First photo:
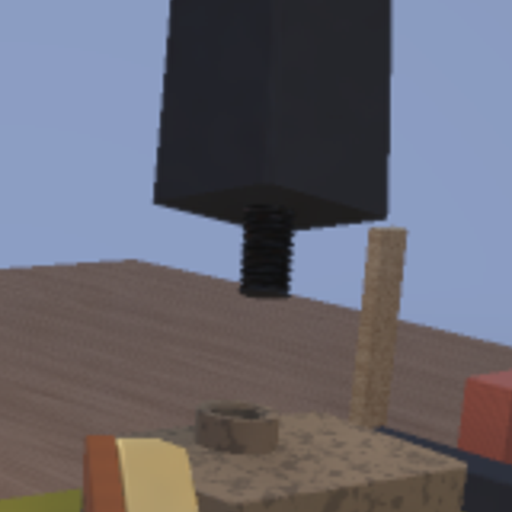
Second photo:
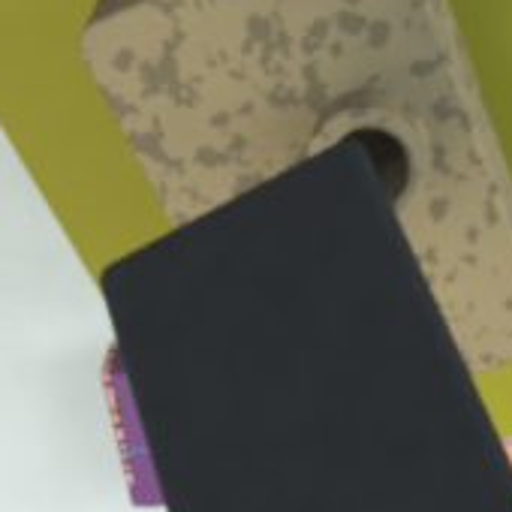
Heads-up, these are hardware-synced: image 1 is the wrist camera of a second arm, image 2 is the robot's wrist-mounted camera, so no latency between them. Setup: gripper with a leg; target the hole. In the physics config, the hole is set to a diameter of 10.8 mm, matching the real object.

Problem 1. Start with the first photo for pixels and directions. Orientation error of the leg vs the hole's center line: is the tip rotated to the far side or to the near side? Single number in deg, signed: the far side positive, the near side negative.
-17.9
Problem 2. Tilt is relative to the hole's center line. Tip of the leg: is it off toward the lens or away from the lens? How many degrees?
Toward the lens, 17.9°
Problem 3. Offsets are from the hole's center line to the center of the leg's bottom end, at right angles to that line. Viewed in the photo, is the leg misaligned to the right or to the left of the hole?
Right
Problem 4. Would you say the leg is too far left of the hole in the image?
No
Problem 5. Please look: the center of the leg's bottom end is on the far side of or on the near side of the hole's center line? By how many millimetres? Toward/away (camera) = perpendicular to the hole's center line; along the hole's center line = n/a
near side, 11.6 mm
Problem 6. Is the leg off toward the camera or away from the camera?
toward the camera
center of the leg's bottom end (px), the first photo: (264, 295)
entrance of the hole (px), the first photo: (238, 410)
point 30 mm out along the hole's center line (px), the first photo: (252, 256)
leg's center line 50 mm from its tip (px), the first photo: (279, 34)
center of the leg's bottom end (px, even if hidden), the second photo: (259, 245)
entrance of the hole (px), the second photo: (369, 172)
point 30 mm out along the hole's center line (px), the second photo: (356, 280)
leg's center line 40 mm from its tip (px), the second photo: (338, 449)
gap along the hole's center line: 24.6 mm
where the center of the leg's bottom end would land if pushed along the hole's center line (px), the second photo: (278, 159)
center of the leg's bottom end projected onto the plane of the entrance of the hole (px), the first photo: (252, 426)
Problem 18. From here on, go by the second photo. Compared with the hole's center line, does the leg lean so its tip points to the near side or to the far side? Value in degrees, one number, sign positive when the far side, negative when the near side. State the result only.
-1.4
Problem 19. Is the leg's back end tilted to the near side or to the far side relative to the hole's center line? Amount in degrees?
far side, 1.4°
